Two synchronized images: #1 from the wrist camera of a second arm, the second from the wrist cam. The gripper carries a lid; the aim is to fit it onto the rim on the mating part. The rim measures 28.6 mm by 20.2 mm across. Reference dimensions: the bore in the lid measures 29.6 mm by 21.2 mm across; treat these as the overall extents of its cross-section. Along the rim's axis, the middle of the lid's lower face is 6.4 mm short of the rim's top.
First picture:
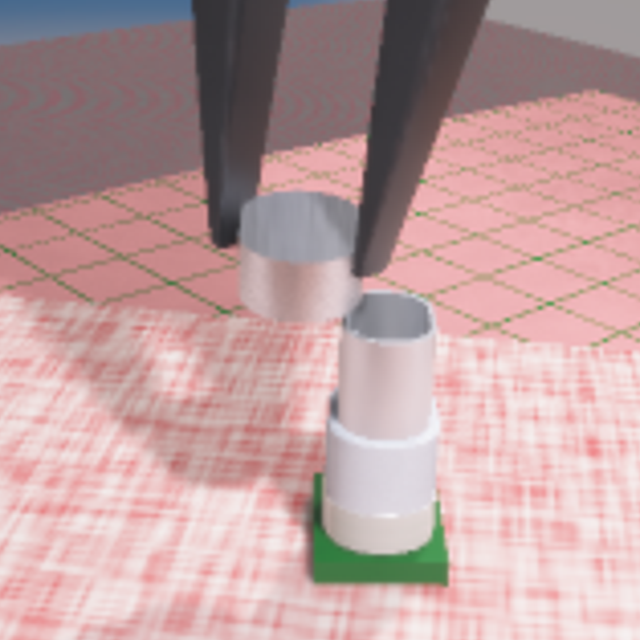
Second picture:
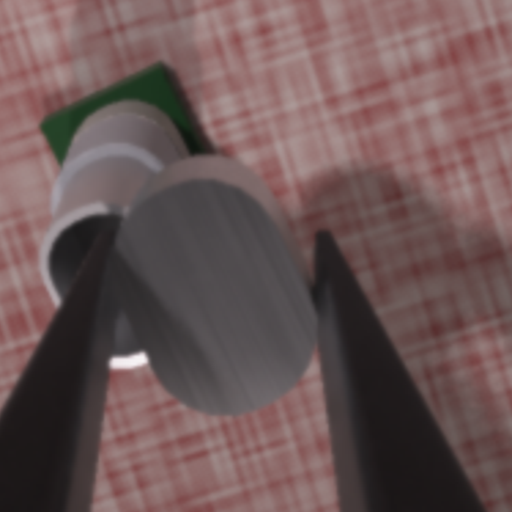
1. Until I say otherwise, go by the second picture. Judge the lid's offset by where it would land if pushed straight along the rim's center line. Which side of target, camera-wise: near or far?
Near.

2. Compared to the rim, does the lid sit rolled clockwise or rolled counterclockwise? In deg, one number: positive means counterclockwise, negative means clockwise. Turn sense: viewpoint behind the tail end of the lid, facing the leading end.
+1.2

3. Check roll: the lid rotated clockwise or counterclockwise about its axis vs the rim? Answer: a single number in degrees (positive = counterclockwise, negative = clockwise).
+1.2

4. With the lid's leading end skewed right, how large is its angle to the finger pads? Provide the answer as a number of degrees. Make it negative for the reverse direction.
+2.8

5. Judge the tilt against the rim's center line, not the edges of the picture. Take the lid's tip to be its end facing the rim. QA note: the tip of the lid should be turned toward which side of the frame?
Left

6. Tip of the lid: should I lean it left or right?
Left.

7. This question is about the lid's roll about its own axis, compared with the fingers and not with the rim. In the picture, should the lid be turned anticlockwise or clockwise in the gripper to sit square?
clockwise
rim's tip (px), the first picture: [388, 315]
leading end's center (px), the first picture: [300, 283]
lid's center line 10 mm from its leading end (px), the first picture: [301, 240]
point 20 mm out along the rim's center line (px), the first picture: [393, 227]
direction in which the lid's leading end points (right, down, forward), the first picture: [-0.11, 0.87, 0.47]
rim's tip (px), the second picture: [112, 285]
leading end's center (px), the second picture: [217, 261]
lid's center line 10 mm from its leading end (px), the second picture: [214, 286]
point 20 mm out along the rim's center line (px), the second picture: [97, 353]
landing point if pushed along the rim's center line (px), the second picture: [217, 243]
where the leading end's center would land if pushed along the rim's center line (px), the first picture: [299, 310]

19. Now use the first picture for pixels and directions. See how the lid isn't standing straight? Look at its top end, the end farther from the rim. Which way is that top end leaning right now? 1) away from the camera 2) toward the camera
2
